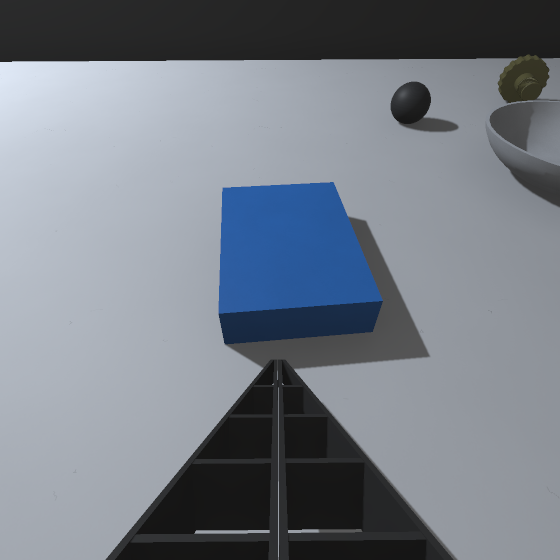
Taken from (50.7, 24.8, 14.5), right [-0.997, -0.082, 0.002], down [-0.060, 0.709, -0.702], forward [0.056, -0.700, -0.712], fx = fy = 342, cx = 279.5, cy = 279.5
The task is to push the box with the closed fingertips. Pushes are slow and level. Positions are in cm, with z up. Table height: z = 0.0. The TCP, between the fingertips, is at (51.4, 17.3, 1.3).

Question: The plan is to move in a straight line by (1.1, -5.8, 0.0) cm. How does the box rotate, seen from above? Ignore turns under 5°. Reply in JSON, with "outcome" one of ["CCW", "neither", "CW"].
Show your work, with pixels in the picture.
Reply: The push goes from (277, 370) to (267, 274).
In the picture, it goes mostly up.
The center of mass is at (287, 250).
The push's line passes left of the center of mass.
Pushing up, left of the center of mass, turns it clockwise.
Answer: {"outcome": "CW"}

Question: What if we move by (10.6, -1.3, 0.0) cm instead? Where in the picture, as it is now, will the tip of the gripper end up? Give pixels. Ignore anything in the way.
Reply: (58, 328)
